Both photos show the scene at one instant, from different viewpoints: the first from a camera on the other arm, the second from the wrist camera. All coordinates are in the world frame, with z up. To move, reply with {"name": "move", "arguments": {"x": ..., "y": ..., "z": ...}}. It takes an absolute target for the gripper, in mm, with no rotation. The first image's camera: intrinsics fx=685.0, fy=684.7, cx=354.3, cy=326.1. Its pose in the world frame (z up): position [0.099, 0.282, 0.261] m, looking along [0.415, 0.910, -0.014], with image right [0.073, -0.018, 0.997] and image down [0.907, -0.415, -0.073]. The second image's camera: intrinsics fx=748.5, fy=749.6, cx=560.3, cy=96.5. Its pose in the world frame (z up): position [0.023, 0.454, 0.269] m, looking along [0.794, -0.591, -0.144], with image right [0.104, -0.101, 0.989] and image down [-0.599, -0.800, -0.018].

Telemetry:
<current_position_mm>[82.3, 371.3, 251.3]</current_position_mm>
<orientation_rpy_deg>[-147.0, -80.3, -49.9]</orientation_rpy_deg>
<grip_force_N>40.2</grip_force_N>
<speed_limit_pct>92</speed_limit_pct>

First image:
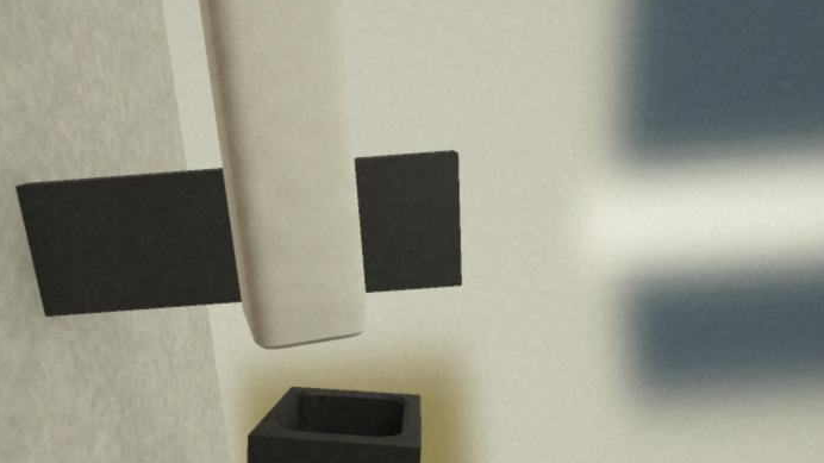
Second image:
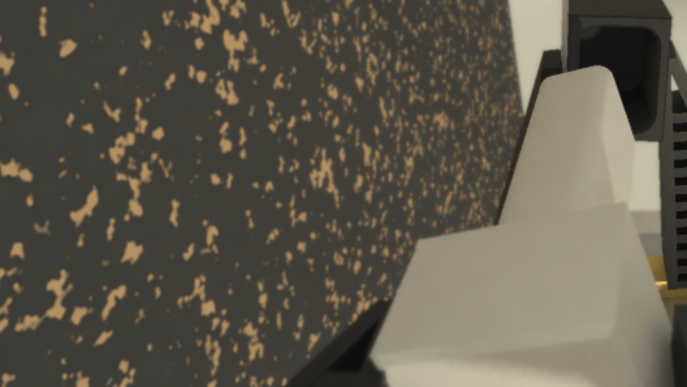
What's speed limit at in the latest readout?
92%
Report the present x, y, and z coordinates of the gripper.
[82.3, 371.3, 251.3]
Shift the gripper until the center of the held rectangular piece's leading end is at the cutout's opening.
{"name": "move", "arguments": {"x": 95.6, "y": 369.7, "z": 256.1}}
